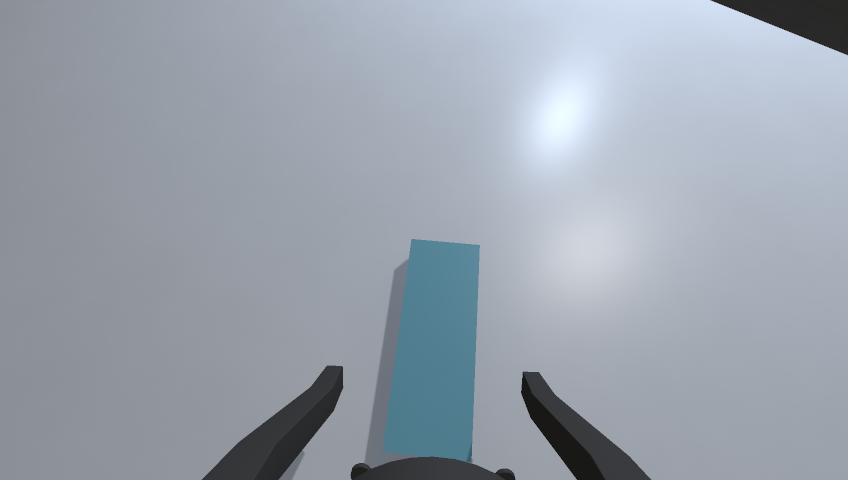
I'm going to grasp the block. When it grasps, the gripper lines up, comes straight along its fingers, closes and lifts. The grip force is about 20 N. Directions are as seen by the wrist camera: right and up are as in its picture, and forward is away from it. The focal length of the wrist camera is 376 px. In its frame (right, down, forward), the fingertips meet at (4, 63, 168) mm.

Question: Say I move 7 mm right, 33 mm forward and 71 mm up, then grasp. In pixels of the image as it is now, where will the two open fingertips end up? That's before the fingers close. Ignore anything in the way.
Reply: (369, 222) and (518, 225)

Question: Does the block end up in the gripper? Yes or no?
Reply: No

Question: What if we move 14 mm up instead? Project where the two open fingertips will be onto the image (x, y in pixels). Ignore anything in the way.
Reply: (343, 345) and (521, 351)

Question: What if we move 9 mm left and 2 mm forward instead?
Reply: (325, 375) and (501, 380)
